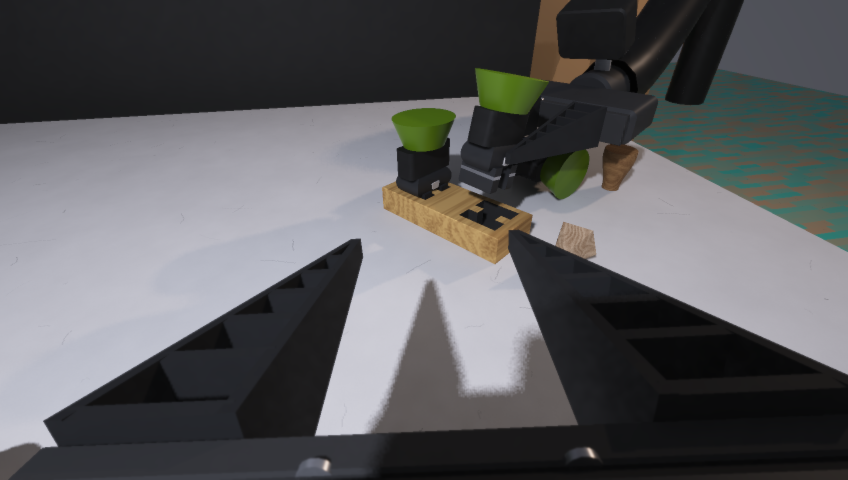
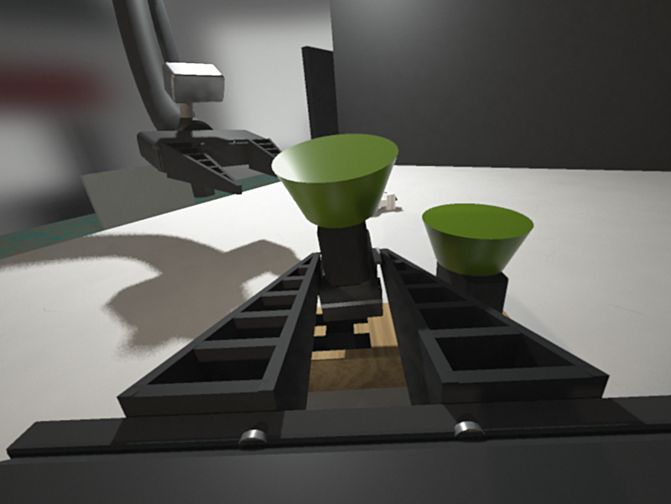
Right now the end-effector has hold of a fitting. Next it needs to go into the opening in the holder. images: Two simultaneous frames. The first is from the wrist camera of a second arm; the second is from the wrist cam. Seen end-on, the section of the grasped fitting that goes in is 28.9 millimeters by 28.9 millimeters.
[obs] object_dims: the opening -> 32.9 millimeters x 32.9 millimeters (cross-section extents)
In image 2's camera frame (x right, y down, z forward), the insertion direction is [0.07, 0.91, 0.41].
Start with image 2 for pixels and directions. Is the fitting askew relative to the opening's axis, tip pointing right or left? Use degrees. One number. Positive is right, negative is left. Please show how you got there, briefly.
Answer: Tip at (352, 299)
50 mm back along its center line: (342, 215)
If it were straight, that would be at (346, 206)
The difference has a component of 5.2 px left
At about 2.26 px/mm, that's 5.2 / 2.26 = 2.3 mm
Its top leans asin(2.3 / 50) = 3° that way, so its tip points right
=> +3
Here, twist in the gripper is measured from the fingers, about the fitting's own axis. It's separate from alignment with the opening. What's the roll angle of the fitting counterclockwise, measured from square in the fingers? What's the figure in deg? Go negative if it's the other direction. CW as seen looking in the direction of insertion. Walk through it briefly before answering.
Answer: Across its tip, its midline runs from (326, 301) to (378, 296)
Square in the fingers, that would run from (326, 301) to (378, 296)
So it's rolled about 0°
=> 0
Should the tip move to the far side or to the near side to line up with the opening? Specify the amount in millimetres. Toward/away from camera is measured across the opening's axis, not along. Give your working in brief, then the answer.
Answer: Image 2: tip at (352, 299), opening at (339, 329)
Image 1: tip at (484, 184), opening at (489, 214)
Let g be the gap along the axis, d the offset away from image 2's camera, and s the offset to the right in image 2
s ≈ 8.1 mm
In image 2 it looks 14.9 mm out along the axis: 0.78 g + 0.62 d - 0.02 s = 14.9
In image 1 it looks 21.6 mm out along the axis: 0.87 g - 0.43 d + 0.25 s = 21.6
Solving: g = 21.3 mm, d = -2.5 mm
=> 2.5 mm to the far side
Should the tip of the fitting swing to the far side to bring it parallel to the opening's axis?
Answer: No
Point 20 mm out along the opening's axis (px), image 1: (491, 190)
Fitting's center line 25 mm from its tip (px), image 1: (492, 151)
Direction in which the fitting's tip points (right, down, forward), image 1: [-0.16, 0.88, 0.46]
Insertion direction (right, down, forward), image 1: [0.01, 0.82, 0.57]
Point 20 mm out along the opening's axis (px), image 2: (337, 299)
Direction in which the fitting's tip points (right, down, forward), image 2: [0.11, 0.80, 0.59]
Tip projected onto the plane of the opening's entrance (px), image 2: (354, 331)
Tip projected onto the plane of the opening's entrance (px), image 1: (482, 209)
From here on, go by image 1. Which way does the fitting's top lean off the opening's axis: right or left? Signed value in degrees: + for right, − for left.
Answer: +8
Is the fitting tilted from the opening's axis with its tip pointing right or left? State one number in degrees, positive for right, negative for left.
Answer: -8
